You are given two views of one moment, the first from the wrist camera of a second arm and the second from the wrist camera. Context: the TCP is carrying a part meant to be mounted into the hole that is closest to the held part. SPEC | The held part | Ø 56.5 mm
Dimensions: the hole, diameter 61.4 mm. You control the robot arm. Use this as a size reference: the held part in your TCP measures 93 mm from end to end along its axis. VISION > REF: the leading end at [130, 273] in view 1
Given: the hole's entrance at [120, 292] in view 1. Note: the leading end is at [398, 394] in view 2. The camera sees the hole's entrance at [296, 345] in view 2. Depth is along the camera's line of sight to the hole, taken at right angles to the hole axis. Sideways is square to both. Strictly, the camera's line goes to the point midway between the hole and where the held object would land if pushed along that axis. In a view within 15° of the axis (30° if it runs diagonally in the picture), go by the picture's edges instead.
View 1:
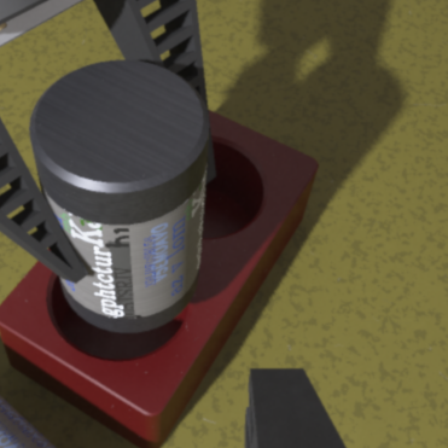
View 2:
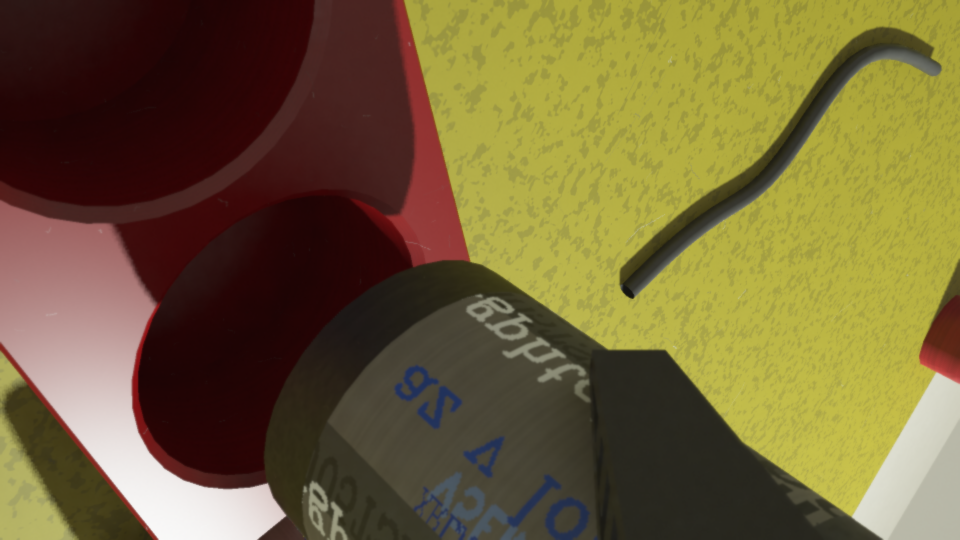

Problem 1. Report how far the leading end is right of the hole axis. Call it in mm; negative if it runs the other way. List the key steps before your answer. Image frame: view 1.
Leading end at [130, 273], hole at [120, 292]
Gap along the axis ≈ 24.3 mm
Pushed straight in, it lands at [130, 301]
Its miss has a component of 9.9 px right
Scale that way ≈ 2.28 px/mm
Offset = 9.9 / 2.28 = 4.3 mm
Answer: 4.3
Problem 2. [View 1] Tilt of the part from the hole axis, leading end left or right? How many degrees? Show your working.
Leading end at [130, 273]
50 mm back along its center line: [125, 199]
If it were straight, that would be at [128, 200]
The difference has a component of 3.6 px left
At about 2.8 px/mm, that's 3.6 / 2.8 = 1.3 mm
Its back end leans asin(1.3 / 50) = 1° that way, so its leading end points right
Answer: 1° right
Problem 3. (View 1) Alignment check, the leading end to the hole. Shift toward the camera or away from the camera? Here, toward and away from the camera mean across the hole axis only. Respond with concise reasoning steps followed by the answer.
View 1: leading end at [130, 273], hole at [120, 292]
View 2: leading end at [398, 394], hole at [296, 345]
Let g be the gap along the axis, d the offset away from view 1's camera, and s the offset to the right in view 1
s ≈ 4.3 mm
In view 1 it looks 7.7 mm out along the axis: 0.49 g + 0.87 d - 0.01 s = 7.7
In view 2 it looks 19.6 mm out along the axis: 0.72 g - 0.66 d - 0.23 s = 19.6
Solving: g = 24.2 mm, d = -4.8 mm
Answer: away
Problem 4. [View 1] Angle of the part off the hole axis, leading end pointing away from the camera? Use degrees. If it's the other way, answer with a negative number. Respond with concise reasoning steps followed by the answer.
Leading end at [130, 273]
50 mm back along its center line: [125, 199]
If it were straight, that would be at [128, 200]
The difference has a component of 1.2 px away from the camera
At about 2.25 px/mm, that's 1.2 / 2.25 = 0.5 mm
Its back end leans asin(0.5 / 50) = 1° that way, so its leading end points toward the camera
Answer: -1
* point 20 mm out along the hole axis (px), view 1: [119, 268]
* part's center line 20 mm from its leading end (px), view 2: [468, 458]
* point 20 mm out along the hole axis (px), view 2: [355, 398]
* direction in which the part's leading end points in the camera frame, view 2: [-0.64, -0.45, 0.62]
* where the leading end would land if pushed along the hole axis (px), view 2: [324, 331]
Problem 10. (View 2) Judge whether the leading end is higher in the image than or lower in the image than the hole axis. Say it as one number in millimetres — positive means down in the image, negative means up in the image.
-5.6
